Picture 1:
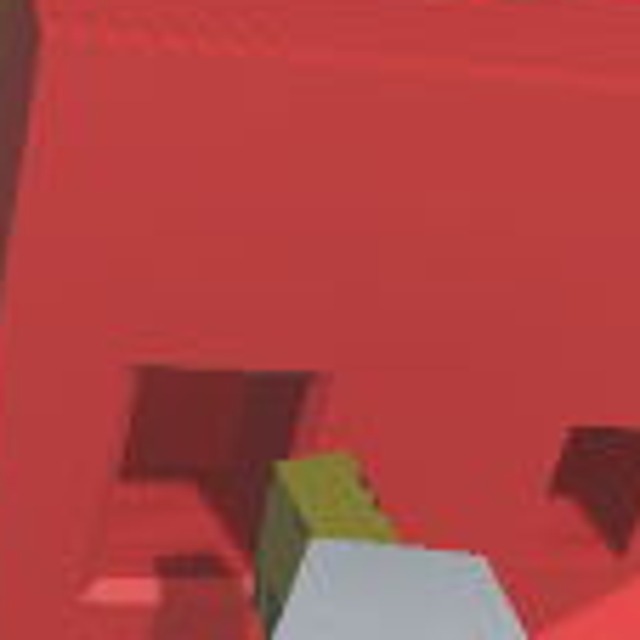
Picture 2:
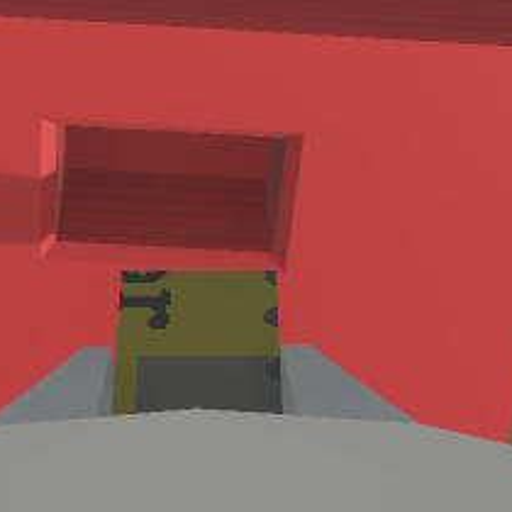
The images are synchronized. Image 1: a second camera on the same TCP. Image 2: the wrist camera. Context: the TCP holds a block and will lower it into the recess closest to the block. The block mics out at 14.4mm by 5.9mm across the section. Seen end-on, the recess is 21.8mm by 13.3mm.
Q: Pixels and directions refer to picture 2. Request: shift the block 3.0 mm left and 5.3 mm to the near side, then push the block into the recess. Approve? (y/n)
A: No. Tilt the block's tail end 10 degrees to the near side, pivoting on its leading end. Roll it 5 degrees clockwise, as seen from its tail end. Then make that move, and slide it straight in.
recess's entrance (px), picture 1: [204, 490]
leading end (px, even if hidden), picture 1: [293, 518]
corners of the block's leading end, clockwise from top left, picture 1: [279, 462], [328, 454], [305, 572], [259, 581]
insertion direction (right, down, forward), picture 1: [-0.23, -0.56, 0.79]
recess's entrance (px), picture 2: [167, 198]
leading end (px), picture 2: [198, 284]
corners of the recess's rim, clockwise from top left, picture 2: [55, 131], [288, 145], [273, 260], [54, 248]
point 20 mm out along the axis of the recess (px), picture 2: [164, 326]
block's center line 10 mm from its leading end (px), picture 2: [197, 366]
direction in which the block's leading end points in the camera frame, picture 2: [0.03, -0.72, 0.69]
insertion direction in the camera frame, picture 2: [0.02, -0.59, 0.81]
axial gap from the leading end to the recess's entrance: 6.8 mm
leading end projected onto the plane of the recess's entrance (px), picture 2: [198, 243]
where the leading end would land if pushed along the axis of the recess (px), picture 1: [276, 459]
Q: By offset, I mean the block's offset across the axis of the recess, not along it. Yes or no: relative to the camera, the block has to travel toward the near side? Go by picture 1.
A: No
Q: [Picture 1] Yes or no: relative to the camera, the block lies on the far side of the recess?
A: No
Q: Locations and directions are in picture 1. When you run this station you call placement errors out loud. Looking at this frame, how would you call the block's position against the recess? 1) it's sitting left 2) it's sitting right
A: 2
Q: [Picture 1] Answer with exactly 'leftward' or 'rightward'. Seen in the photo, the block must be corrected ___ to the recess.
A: leftward
